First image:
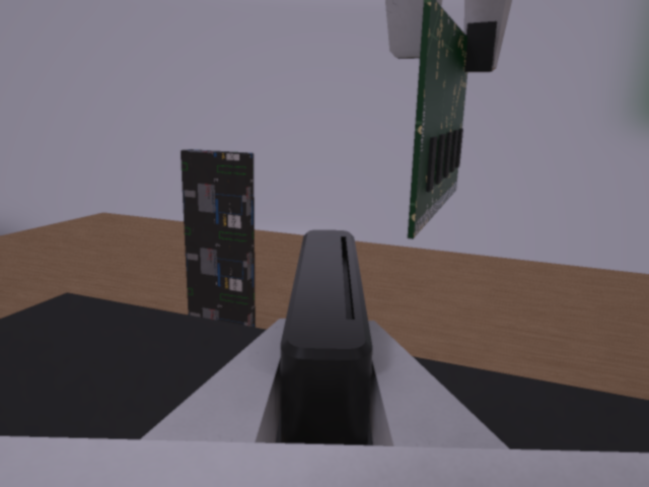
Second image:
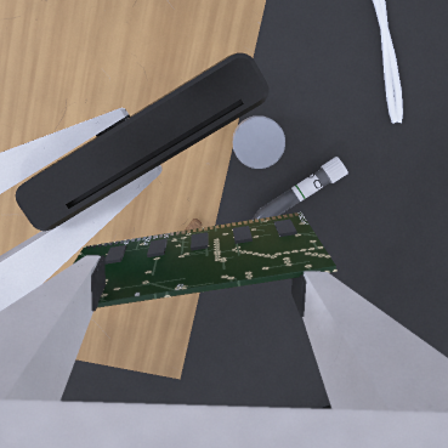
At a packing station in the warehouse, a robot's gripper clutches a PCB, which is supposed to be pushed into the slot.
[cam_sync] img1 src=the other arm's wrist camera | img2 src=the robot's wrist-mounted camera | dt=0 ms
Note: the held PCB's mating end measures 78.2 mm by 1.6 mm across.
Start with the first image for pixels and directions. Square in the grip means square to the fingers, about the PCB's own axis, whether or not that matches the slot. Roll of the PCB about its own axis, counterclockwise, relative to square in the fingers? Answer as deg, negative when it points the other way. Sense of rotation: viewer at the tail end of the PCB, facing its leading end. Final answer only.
11
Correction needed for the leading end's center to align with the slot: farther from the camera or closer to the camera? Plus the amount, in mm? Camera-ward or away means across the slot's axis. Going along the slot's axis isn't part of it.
Closer, 4.5 mm
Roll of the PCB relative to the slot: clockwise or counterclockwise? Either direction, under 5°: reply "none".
Clockwise
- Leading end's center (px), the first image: (437, 209)
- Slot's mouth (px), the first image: (346, 267)
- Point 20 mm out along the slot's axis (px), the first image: (348, 208)
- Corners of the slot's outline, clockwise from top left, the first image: (340, 236), (346, 237), (354, 317), (345, 317)
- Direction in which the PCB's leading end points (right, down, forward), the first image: [-0.02, 0.96, 0.28]
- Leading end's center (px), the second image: (191, 231)
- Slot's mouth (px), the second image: (152, 155)
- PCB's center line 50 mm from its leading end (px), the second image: (188, 285)
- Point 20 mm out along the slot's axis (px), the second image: (147, 164)
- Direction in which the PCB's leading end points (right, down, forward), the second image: [0.02, -0.21, 0.98]
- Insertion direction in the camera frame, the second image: [0.02, -0.21, 0.98]
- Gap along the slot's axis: 20.1 mm
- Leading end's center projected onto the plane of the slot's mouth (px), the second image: (192, 216)
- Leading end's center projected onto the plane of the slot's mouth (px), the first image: (432, 269)
